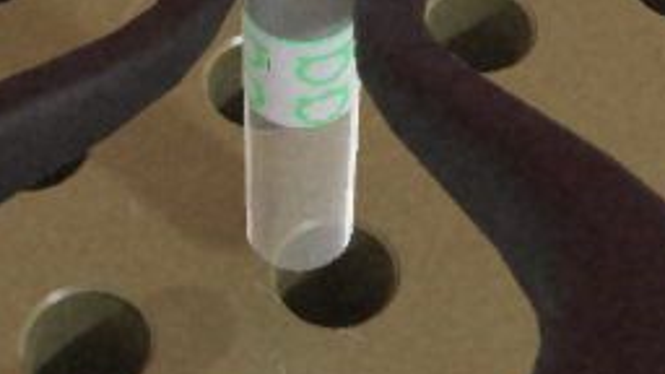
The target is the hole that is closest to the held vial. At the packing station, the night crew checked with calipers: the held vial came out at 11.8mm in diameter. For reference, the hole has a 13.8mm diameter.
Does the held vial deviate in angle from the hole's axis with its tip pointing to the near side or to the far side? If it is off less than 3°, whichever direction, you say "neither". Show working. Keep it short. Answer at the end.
Tip at (299, 229)
30 mm back along its center line: (302, 68)
If it were straight, that would be at (303, 69)
The difference has a component of 0.4 px to the far side
At about 7.98 px/mm, that's 0.4 / 7.98 = 0.1 mm
Its tail end leans asin(0.1 / 30) = 0° that way
Answer: neither
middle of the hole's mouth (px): (335, 271)
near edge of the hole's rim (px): (333, 324)
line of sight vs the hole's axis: 31°
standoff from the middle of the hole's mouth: 8.5 mm
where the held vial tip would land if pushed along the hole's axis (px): (298, 269)
